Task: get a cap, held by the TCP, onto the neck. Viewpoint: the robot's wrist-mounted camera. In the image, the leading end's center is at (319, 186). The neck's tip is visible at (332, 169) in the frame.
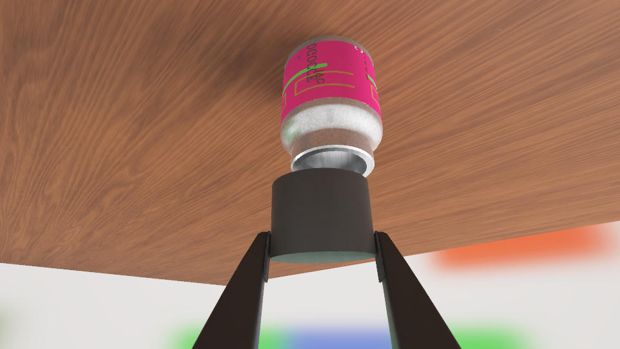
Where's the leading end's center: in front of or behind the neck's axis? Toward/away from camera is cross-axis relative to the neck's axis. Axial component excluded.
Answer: in front
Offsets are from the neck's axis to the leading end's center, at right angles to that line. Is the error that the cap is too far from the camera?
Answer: No
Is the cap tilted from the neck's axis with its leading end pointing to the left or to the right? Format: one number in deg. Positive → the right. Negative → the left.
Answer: -1
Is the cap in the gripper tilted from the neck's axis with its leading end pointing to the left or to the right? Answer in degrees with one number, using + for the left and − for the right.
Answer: 1
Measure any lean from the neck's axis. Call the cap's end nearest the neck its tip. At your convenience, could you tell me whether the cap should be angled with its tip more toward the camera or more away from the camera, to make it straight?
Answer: Away
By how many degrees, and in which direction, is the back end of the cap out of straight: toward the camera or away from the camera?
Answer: 6°, away from the camera
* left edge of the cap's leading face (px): (272, 188)
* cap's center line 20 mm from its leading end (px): (321, 231)
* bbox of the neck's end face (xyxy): [292, 147, 372, 186]
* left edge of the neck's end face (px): (292, 170)
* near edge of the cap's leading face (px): (318, 167)
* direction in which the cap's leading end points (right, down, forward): [-0.03, -0.92, 0.38]
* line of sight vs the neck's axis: 61°
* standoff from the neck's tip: 9.9 mm
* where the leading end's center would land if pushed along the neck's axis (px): (319, 167)
